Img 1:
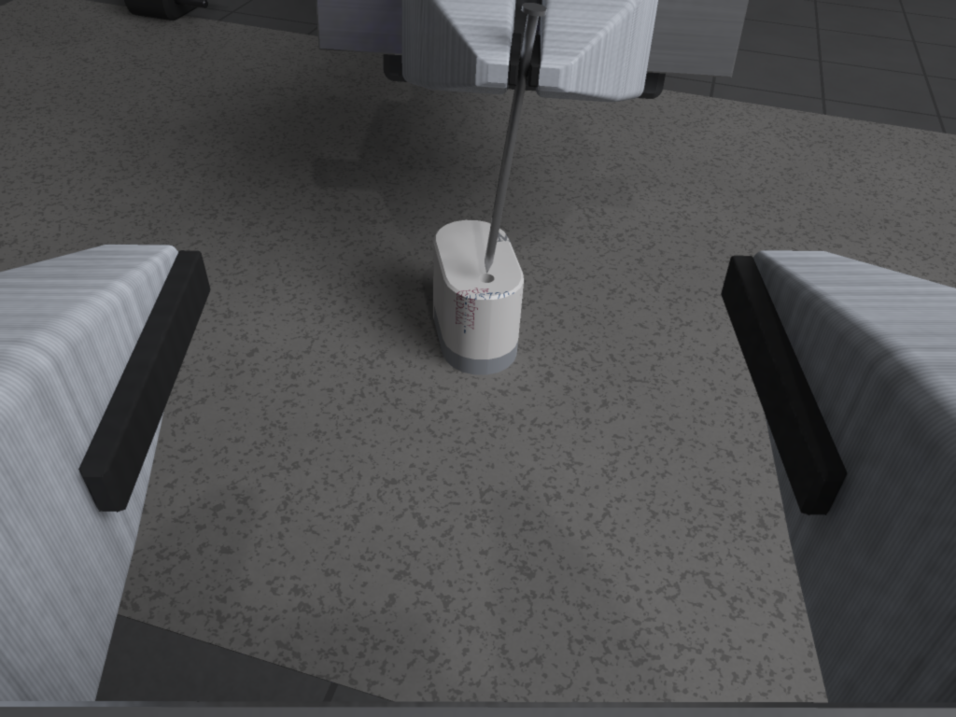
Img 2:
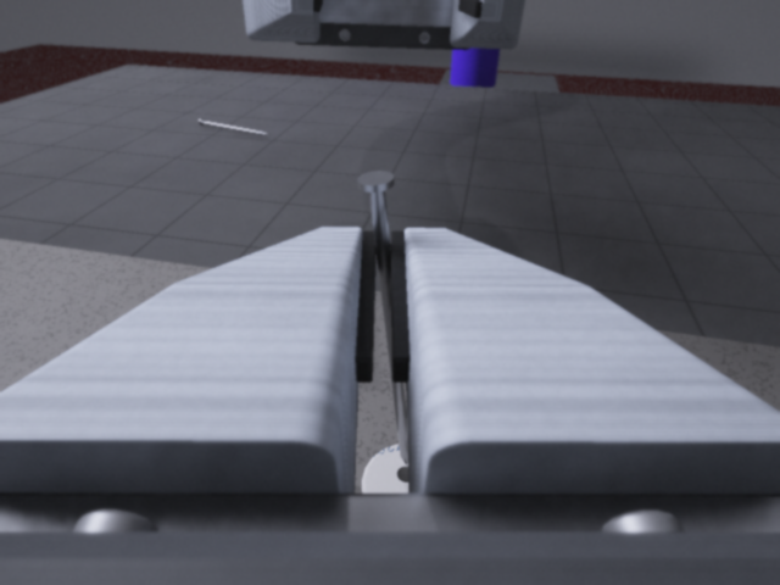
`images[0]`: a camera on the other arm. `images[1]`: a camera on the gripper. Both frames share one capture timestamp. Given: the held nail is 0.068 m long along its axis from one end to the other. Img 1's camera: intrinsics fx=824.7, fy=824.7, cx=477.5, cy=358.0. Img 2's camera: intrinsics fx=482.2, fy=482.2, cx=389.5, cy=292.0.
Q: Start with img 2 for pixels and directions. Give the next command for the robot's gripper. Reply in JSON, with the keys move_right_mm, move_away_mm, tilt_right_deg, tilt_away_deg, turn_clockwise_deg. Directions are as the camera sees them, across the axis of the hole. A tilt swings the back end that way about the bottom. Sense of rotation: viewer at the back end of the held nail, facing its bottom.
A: {"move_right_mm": 0.1, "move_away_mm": -0.9, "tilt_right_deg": 6, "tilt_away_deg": 1, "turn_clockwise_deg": 0}
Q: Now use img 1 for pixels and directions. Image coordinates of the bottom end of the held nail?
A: (486, 272)
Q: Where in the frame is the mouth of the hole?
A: (486, 278)
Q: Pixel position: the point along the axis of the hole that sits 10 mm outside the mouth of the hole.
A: (488, 246)
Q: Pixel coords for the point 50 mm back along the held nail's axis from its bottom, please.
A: (519, 90)
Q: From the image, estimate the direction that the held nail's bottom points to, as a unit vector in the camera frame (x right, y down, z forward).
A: [-0.14, 0.75, 0.65]
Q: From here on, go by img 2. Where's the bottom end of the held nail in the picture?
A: (406, 464)
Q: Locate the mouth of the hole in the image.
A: (406, 474)
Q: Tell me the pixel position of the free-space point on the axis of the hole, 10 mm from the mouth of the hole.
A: (407, 446)
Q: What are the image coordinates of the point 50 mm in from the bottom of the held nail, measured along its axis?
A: (386, 283)
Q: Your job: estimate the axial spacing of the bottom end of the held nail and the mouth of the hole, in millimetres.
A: 2.4 mm
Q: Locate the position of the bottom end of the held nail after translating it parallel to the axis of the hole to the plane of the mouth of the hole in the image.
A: (405, 470)
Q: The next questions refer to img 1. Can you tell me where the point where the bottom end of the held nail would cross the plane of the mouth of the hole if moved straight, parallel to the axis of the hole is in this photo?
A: (486, 280)
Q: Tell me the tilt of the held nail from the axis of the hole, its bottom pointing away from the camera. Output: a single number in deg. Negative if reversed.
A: 0
